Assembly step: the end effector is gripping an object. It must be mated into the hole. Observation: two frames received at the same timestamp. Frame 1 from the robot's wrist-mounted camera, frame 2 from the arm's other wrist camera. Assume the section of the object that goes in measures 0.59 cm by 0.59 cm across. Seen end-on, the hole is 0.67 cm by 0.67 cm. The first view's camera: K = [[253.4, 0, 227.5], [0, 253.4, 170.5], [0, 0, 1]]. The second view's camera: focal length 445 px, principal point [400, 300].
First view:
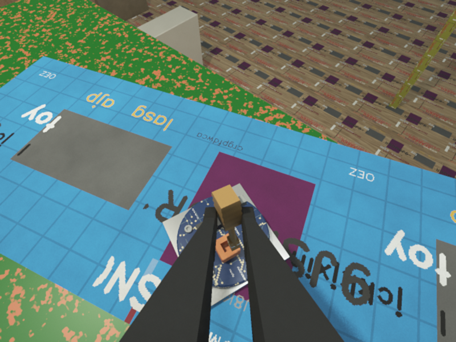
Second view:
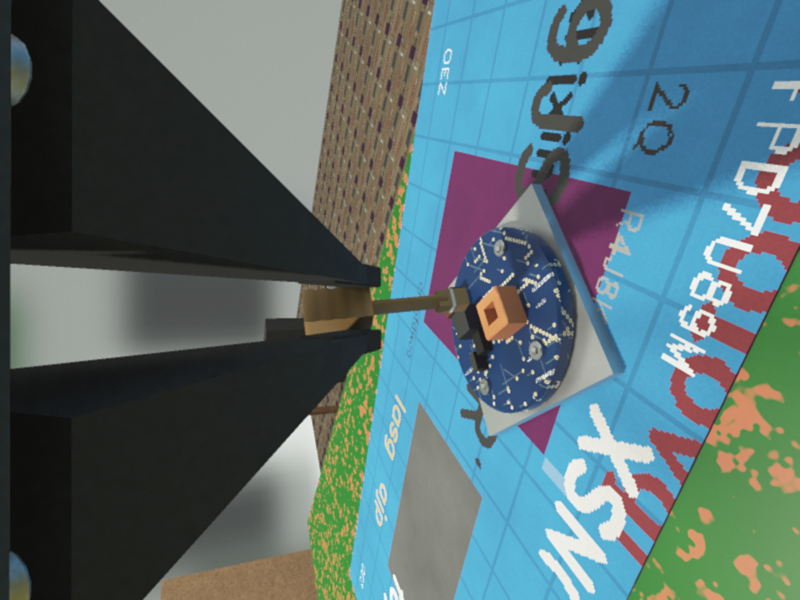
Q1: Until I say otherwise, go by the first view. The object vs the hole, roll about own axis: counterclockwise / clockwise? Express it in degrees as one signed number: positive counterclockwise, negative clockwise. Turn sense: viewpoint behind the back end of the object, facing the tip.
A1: -3
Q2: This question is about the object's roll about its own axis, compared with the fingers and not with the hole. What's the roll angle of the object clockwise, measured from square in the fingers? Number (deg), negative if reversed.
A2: -25
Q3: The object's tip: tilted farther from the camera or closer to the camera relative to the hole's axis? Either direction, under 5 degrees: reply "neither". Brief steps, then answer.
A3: If it were straight, the object would be seen about 16° from end-on
It's seen about 27° from end-on
Its back end leans 27 - 16 = 11° farther from the camera, so its tip points closer to the camera
Answer: closer
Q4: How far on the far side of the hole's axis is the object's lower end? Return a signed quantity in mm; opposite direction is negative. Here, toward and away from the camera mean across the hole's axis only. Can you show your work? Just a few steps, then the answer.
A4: The first view: tip at [234, 245], hole at [226, 245]
The second view: tip at [465, 299], hole at [490, 313]
Let g be the gap along the axis, d the offset away from the first view's camera, and s the offset to the right in the first view
s ≈ 4.9 mm
In the first view it looks -0.3 mm out along the axis: 0.28 g + 0.96 d - 0.05 s = -0.3
In the second view it looks 8.0 mm out along the axis: 0.83 g + 0.55 d - 0.02 s = 8.0
Solving: g = 12.1 mm, d = -3.6 mm
Answer: -3.6
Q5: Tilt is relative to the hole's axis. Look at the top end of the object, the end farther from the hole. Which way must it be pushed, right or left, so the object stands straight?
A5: Right
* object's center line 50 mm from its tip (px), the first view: [226, 199]
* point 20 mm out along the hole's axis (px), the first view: [226, 236]
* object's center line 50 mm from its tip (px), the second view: [311, 313]
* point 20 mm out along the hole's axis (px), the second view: [439, 314]
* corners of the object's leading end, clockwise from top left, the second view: [466, 287], [470, 303], [465, 310], [461, 295]
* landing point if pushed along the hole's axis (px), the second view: [496, 299]
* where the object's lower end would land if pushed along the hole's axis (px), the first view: [233, 251]
